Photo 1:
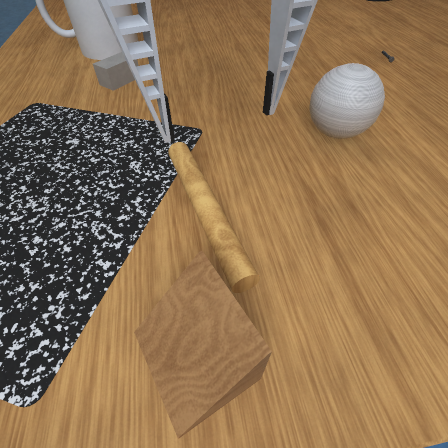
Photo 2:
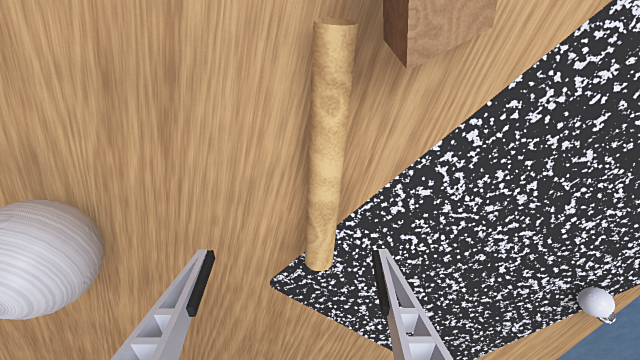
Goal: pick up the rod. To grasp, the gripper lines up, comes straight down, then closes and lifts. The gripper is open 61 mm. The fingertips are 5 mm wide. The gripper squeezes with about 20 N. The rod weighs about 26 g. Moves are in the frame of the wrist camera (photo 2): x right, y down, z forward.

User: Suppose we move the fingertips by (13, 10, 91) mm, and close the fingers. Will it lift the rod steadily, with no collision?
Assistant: Yes.
